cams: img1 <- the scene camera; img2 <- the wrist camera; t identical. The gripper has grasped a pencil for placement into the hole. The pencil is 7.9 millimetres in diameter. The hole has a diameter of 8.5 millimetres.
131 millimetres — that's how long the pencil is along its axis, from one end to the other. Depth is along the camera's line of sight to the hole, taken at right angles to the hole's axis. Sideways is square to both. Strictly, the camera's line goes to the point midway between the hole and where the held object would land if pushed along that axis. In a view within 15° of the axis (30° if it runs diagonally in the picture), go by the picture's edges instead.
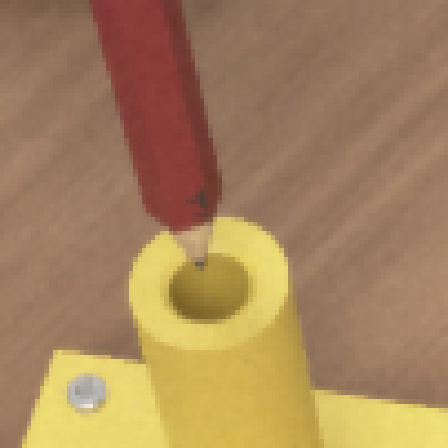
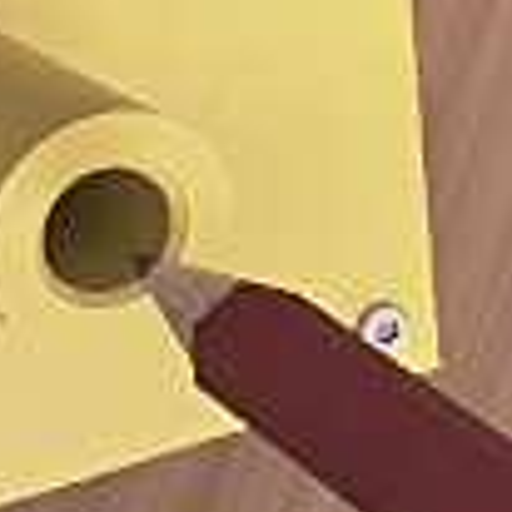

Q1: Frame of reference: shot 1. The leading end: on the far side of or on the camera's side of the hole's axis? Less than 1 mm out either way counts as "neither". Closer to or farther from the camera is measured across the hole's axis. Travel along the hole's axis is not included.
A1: neither
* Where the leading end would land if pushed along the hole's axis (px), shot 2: (111, 242)
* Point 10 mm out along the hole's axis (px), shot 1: (196, 227)
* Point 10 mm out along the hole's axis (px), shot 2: (176, 271)
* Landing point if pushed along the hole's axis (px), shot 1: (206, 288)
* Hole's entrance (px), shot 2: (112, 233)
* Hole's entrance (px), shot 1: (208, 283)
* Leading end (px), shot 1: (201, 266)
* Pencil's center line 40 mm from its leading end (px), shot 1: (151, 68)
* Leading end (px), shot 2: (136, 257)

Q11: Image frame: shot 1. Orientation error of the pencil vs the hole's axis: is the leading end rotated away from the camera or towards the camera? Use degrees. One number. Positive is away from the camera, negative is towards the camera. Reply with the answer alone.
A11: 7

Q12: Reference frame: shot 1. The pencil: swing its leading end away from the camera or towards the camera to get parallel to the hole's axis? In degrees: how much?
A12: Towards, 7°
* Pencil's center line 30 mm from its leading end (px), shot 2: (378, 434)

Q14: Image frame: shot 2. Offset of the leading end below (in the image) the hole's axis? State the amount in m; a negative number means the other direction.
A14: 0.0005

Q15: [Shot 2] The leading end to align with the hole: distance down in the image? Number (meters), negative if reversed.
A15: -0.0005
